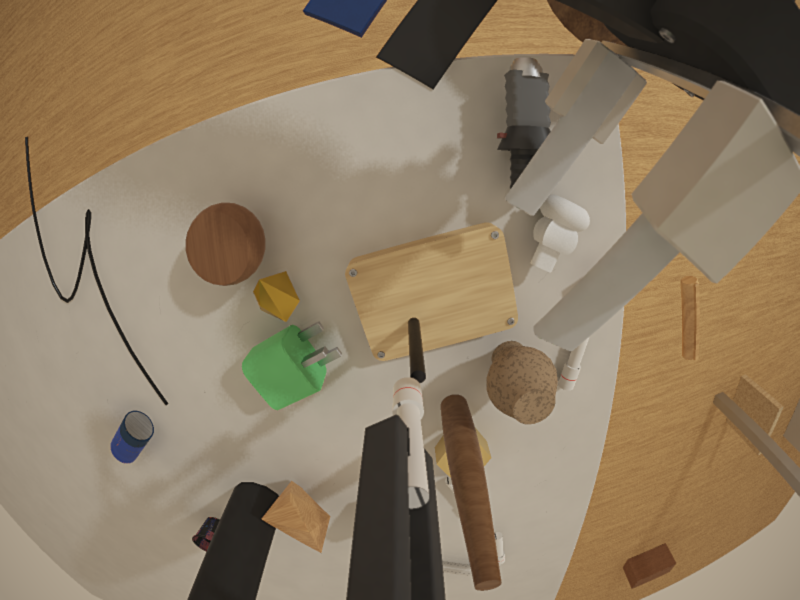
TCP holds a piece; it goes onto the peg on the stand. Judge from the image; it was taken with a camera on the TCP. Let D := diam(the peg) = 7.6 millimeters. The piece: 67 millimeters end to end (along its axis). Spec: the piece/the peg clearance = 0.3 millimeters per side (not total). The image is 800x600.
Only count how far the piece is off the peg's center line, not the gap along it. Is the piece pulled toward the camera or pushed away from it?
pushed
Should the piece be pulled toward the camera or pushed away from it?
pulled
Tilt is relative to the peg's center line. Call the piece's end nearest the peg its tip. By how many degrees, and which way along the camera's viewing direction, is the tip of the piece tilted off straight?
4° away from the camera
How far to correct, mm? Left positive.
-5.5 mm
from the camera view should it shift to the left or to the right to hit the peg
to the right
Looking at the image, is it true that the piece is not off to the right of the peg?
Yes
